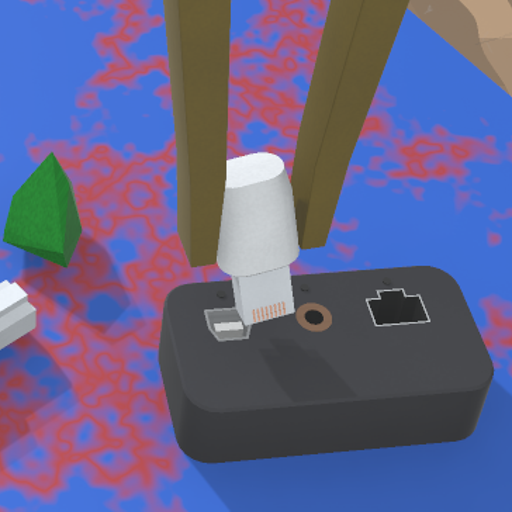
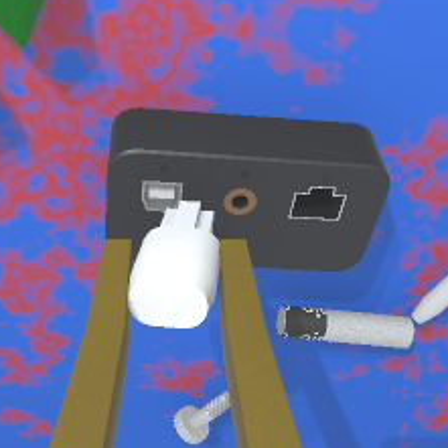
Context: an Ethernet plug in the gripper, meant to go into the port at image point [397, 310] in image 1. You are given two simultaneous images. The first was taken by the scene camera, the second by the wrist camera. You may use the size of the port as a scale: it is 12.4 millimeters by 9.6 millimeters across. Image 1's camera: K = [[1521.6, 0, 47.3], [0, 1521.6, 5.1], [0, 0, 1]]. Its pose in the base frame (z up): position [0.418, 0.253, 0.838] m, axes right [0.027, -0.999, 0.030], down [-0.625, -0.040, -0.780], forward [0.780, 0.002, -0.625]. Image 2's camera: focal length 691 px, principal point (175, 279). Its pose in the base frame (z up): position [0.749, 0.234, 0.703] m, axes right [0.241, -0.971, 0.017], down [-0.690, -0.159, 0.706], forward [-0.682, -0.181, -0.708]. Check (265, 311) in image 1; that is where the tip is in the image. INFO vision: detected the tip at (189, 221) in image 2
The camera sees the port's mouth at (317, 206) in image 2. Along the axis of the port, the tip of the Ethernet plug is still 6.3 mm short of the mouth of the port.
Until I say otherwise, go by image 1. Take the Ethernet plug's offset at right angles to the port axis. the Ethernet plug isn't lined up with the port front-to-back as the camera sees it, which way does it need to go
back, away from the camera

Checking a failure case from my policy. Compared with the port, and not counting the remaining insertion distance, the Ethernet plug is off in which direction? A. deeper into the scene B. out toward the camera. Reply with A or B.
B

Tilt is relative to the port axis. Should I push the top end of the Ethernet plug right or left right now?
Right

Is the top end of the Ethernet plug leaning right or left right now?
Left

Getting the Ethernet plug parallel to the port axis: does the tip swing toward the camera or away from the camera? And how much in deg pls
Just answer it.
Away, 8 degrees

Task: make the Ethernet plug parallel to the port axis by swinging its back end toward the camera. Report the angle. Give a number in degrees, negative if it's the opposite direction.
+8

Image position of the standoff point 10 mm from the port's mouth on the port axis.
(405, 281)

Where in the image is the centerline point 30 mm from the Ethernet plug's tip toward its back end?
(250, 201)

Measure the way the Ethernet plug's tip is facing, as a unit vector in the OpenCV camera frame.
[0.17, 0.88, 0.45]

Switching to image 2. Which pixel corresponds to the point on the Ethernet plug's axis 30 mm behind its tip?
(173, 284)

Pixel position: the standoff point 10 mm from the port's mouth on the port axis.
(323, 232)

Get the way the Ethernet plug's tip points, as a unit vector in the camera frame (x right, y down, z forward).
[0.13, -0.51, 0.85]

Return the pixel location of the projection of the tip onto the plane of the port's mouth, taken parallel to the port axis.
(189, 205)

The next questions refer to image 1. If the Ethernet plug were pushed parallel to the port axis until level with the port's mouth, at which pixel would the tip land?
(262, 329)

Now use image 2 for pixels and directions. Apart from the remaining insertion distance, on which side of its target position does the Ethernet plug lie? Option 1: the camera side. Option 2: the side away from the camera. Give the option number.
1

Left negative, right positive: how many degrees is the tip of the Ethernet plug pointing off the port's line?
6°

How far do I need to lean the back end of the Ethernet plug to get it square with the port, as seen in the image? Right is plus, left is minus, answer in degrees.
6°
